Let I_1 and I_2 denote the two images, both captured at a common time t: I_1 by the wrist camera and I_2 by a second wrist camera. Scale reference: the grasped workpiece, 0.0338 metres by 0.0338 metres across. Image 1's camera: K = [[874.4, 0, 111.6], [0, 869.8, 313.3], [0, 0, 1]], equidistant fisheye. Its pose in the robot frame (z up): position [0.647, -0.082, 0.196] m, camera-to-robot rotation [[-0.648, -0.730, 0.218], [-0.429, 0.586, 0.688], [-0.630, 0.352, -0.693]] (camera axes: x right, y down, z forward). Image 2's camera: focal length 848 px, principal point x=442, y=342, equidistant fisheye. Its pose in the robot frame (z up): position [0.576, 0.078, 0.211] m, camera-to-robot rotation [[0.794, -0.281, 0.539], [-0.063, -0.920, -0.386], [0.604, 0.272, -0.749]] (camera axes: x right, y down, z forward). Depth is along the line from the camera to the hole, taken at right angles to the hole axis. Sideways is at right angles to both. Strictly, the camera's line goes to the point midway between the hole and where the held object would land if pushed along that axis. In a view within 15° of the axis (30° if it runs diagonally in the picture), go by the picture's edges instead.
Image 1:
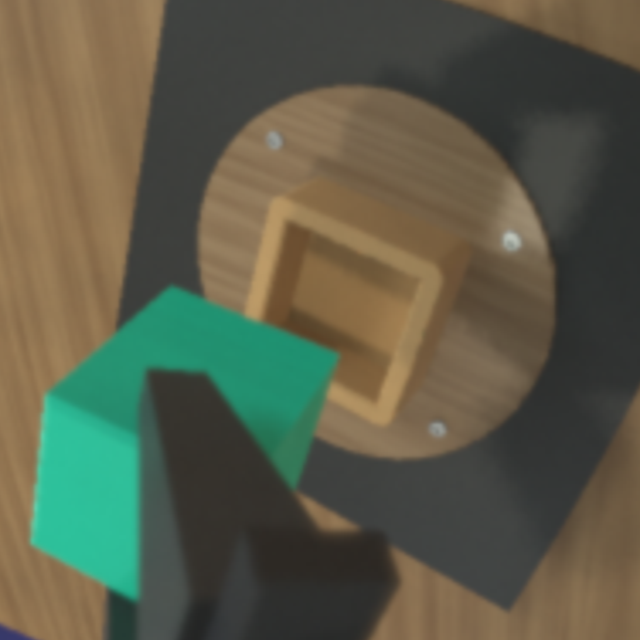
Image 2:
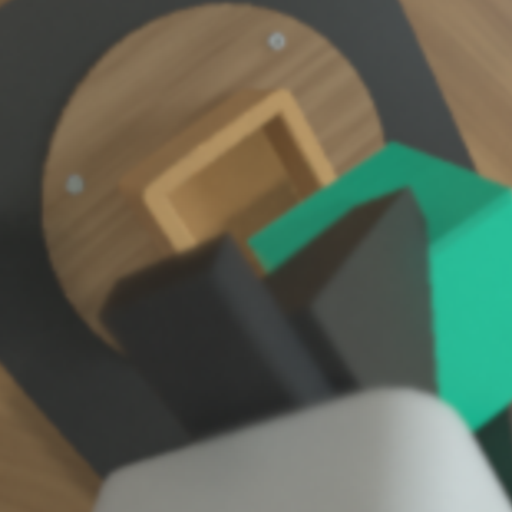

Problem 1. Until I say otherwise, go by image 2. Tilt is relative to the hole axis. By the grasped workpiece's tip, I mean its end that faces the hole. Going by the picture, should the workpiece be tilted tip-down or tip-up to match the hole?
tip-down

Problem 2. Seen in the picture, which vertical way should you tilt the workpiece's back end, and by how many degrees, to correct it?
Up, 7°

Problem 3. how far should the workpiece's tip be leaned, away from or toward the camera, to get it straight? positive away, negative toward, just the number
-5°

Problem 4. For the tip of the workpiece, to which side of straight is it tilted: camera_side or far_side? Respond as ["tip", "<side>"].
["tip", "far_side"]

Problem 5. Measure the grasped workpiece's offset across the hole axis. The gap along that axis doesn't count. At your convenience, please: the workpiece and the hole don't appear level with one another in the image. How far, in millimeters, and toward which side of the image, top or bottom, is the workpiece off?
Toward the bottom, 2.3 mm

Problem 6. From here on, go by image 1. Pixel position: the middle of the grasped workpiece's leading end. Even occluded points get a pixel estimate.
x=237, y=389

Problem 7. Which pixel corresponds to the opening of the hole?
x=332, y=314

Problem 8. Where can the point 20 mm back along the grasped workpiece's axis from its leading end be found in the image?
x=191, y=444

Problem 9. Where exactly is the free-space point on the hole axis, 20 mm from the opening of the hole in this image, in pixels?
x=291, y=347

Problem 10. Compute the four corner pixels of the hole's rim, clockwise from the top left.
x=286, y=221, x=419, y=281, x=375, y=405, x=256, y=342

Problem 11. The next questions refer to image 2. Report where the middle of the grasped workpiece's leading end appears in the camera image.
x=356, y=257

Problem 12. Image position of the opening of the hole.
x=259, y=211

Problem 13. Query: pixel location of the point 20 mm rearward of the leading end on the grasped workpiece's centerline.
x=402, y=288

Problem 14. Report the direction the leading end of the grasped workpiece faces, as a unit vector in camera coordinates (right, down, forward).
[-0.49, -0.37, 0.79]

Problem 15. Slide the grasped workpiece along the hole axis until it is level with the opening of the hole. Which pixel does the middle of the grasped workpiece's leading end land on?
x=259, y=221

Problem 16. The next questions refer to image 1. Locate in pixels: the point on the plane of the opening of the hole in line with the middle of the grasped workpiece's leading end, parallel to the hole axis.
x=339, y=308

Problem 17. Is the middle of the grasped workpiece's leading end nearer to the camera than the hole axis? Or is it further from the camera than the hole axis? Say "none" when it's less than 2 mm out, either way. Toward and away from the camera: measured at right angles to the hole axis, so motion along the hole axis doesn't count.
nearer
